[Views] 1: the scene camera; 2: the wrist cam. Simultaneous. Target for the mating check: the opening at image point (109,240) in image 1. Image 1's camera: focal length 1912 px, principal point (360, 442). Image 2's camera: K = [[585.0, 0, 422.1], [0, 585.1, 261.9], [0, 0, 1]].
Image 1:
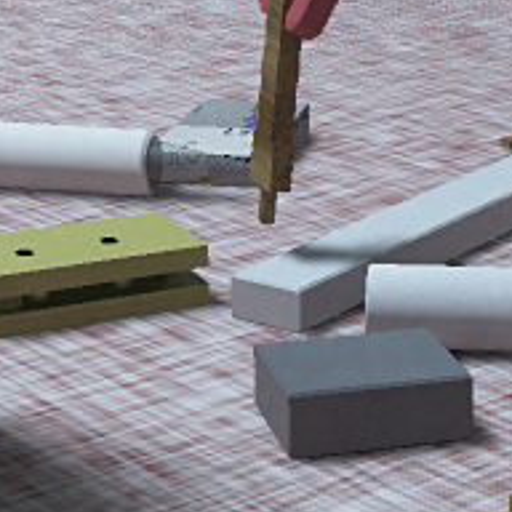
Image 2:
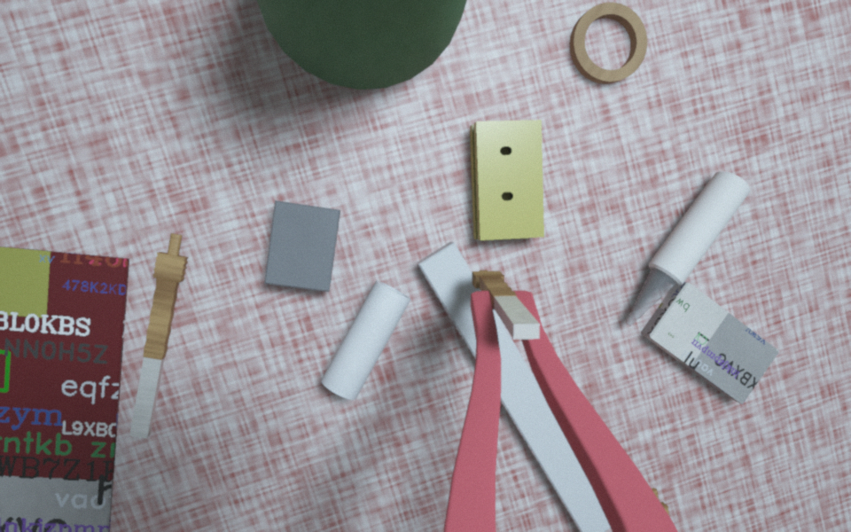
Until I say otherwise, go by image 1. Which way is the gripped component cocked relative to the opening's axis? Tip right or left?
left

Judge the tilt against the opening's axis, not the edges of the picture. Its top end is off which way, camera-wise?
Toward the camera.

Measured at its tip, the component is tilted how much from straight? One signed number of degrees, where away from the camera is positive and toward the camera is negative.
+3°

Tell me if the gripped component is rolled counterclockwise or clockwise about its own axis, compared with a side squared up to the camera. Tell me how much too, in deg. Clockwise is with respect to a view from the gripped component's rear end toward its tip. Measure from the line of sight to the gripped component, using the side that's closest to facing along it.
Hard to tell from this view: somewhere between 23° clockwise and 36° counterclockwise. I'd look again from closer, or from another side.

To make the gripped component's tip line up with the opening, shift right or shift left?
left

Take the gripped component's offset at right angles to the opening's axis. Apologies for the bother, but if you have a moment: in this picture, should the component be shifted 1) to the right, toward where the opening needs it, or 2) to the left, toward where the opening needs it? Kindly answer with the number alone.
2
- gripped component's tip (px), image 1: (266, 221)
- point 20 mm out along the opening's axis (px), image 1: (103, 138)
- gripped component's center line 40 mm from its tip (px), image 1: (285, 16)
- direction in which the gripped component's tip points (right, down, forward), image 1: [-0.11, 0.89, 0.44]
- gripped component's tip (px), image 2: (483, 273)
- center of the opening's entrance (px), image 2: (507, 196)
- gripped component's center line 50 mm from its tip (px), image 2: (506, 304)
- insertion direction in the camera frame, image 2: [-0.12, -0.09, 0.99]
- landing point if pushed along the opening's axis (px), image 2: (481, 272)
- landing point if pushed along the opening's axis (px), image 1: (266, 236)
